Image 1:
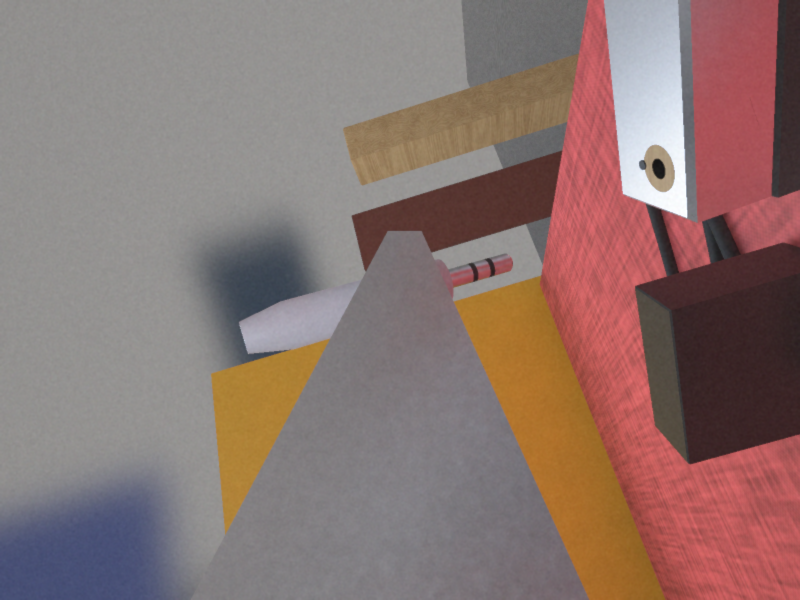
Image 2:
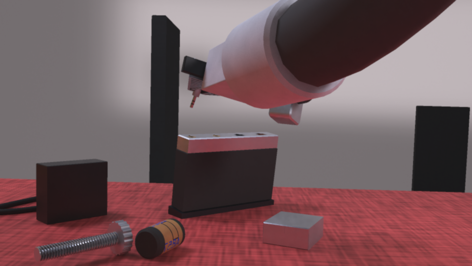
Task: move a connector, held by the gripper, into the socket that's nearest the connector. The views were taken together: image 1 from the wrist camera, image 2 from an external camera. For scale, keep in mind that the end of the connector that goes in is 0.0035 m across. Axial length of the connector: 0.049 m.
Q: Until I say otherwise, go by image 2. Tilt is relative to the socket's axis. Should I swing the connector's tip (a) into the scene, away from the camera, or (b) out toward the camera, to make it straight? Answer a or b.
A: b
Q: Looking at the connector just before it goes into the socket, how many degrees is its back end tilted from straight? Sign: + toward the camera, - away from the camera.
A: +5°
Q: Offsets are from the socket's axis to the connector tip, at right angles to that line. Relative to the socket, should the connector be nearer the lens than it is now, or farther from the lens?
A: Farther
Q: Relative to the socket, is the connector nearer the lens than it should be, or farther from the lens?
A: Nearer
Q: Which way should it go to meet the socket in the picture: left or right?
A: Right
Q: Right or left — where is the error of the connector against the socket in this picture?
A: Left
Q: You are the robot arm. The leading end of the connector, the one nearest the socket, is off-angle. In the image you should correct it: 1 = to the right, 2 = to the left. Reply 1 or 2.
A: 1
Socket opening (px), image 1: [658, 168]
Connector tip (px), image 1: [509, 261]
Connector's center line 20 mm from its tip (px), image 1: [412, 289]
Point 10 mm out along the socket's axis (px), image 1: [611, 185]
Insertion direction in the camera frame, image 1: [0.94, -0.34, 0.06]
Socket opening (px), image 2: [191, 136]
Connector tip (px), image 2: [191, 107]
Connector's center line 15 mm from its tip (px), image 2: [195, 94]
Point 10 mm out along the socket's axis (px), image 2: [192, 128]
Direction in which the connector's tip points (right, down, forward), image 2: [-0.35, 0.91, 0.22]
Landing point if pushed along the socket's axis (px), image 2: [188, 137]
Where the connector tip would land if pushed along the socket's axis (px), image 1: [671, 203]
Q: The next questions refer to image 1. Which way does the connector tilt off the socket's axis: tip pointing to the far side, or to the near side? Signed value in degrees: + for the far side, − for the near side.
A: 15
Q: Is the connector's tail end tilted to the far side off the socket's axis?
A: No
